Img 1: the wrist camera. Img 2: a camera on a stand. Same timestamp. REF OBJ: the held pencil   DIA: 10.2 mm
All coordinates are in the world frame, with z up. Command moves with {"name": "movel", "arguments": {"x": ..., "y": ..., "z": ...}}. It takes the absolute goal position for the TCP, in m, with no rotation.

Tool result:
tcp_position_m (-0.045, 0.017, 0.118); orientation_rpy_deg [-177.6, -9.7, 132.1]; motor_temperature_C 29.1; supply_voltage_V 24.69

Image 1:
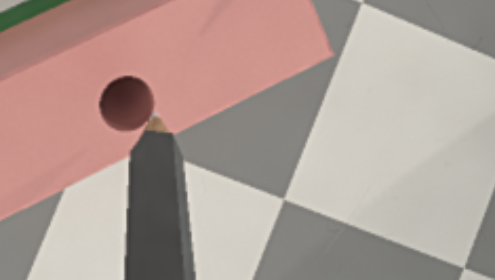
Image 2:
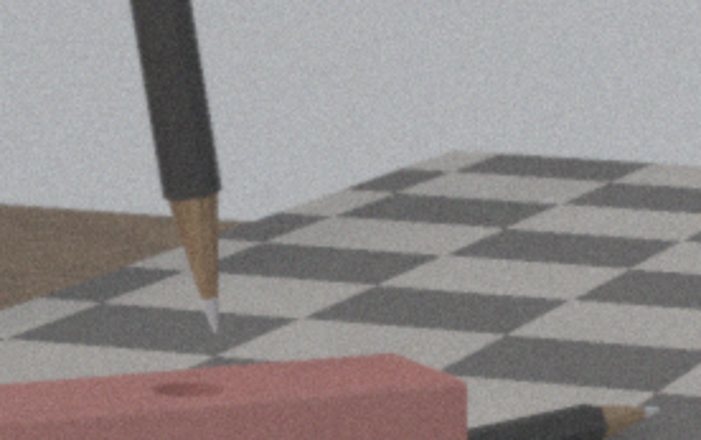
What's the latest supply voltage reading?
24.69 V

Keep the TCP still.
{"name": "movel", "arguments": {"x": -0.045, "y": 0.017, "z": 0.118}}
